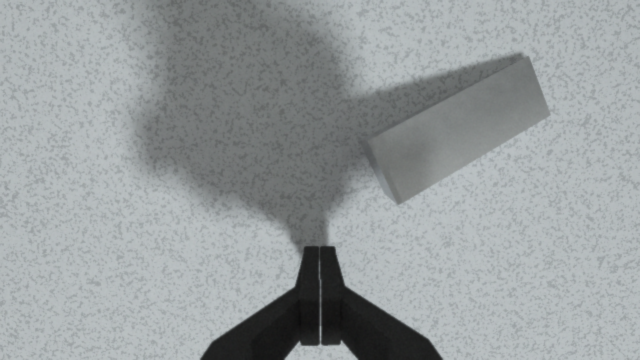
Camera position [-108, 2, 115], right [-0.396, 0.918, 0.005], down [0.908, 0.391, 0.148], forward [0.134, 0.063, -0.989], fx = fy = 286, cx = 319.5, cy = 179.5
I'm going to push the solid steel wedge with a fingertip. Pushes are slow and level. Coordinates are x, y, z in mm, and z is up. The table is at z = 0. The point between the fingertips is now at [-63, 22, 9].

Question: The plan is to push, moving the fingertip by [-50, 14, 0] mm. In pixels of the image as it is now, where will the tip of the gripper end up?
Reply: [408, 162]

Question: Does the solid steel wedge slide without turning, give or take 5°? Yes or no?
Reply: Yes

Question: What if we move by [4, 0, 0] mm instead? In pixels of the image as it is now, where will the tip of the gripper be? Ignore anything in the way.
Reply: [315, 273]

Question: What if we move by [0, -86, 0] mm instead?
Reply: [108, 179]
